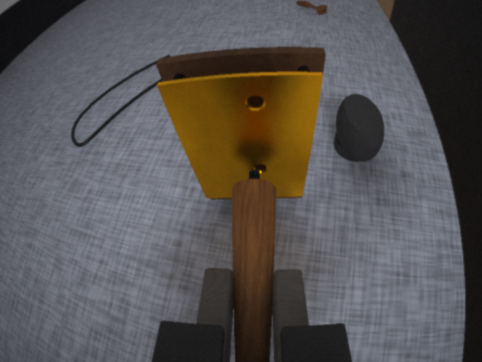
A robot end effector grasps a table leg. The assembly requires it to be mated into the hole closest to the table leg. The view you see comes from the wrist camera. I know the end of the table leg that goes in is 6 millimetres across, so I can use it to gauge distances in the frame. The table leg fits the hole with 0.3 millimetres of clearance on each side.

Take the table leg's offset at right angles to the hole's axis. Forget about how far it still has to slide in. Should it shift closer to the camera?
Yes
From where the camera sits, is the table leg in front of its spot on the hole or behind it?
behind
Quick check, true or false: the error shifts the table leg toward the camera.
False
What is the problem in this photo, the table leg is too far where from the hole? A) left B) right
A
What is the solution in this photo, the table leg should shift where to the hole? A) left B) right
B
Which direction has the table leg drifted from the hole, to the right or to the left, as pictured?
It has drifted to the left.
